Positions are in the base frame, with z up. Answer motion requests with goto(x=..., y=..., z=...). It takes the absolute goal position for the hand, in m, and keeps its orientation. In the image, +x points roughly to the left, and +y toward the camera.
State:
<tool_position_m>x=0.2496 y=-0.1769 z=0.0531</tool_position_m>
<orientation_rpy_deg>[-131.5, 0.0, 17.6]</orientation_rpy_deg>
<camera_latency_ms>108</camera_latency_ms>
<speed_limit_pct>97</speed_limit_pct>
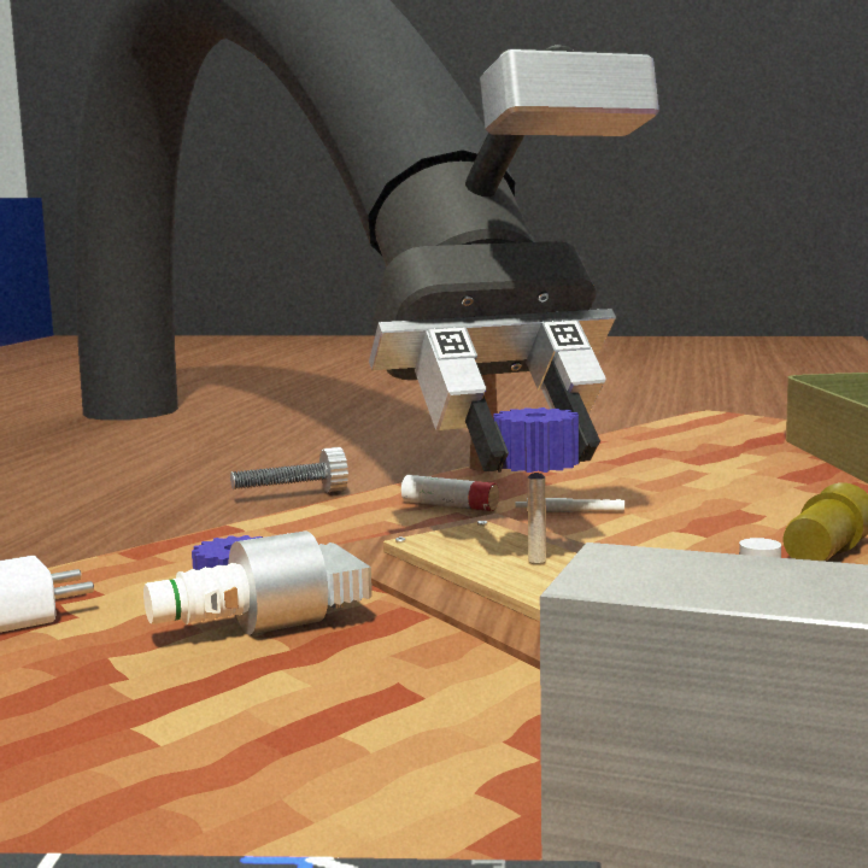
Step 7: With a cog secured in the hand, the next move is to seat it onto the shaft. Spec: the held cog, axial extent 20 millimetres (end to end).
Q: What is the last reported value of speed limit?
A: 97%
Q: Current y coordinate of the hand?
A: -0.1769 m
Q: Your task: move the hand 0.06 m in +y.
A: goto(x=0.2496, y=-0.1169, z=0.0531)
